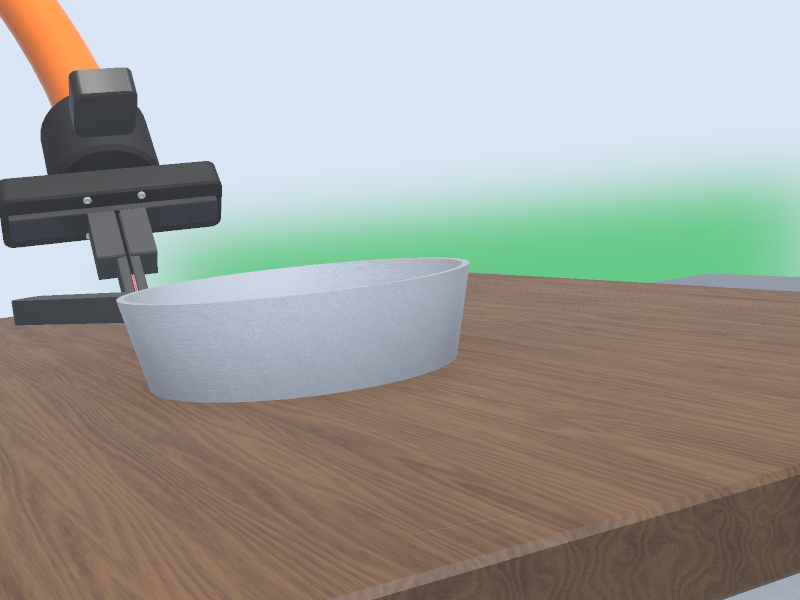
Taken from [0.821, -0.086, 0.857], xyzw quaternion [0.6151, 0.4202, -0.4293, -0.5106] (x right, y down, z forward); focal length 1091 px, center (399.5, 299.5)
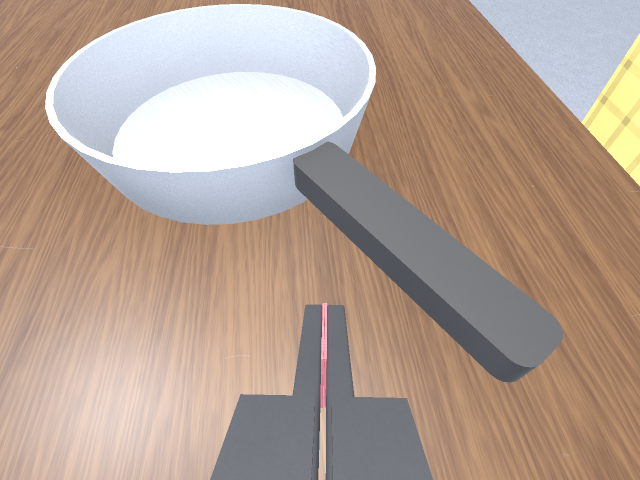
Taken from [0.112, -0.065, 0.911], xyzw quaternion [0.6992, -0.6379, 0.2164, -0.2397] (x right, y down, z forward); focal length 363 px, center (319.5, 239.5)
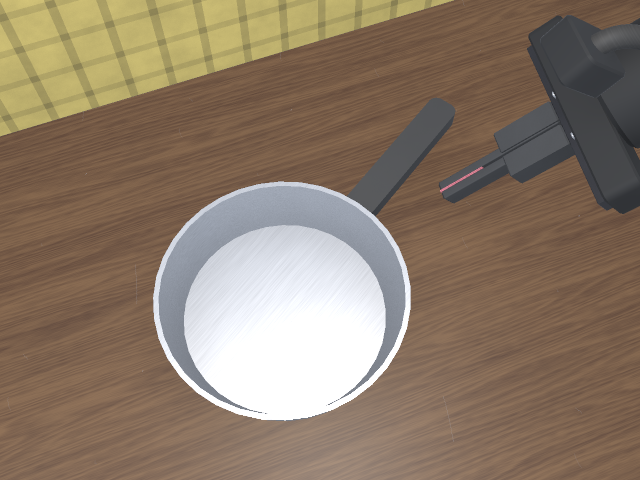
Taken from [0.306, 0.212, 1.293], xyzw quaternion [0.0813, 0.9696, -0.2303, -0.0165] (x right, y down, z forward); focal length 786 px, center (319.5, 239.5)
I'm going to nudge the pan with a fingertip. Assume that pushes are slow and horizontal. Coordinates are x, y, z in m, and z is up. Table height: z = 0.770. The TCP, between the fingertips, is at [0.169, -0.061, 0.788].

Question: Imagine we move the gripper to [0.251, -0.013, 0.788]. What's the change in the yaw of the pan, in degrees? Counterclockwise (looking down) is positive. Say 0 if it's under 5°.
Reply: 0

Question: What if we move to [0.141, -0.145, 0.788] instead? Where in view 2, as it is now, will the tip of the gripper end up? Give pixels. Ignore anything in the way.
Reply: [590, 430]

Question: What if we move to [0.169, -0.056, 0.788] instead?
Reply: [312, 321]

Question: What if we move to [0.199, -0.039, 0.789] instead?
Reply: [278, 249]
